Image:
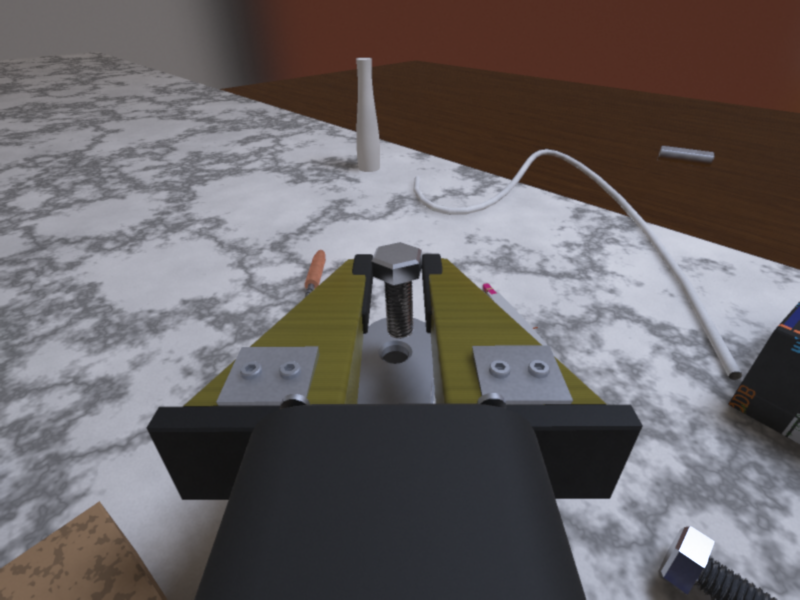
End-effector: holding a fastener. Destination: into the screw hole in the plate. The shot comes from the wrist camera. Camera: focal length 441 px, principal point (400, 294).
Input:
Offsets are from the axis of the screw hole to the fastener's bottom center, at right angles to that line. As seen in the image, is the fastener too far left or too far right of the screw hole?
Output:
Too far right

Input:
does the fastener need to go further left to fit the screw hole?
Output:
yes

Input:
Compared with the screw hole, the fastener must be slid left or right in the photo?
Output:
Left
